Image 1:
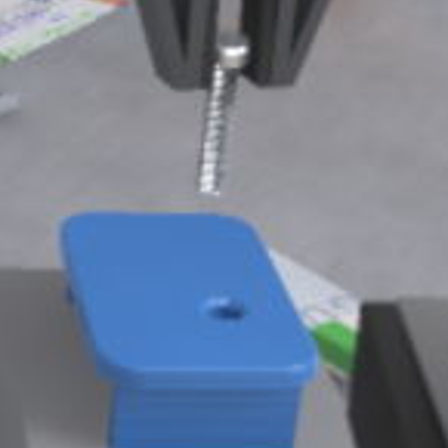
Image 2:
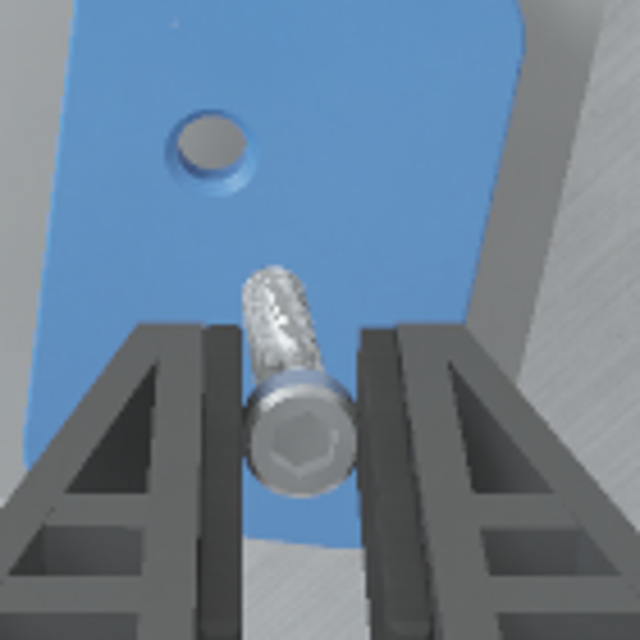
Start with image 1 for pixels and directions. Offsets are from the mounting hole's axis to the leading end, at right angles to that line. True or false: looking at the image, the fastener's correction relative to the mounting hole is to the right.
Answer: True
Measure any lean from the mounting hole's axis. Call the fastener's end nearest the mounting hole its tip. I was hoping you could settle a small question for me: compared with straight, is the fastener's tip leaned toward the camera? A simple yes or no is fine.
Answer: No
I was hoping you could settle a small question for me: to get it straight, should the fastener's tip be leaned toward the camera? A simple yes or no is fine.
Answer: Yes
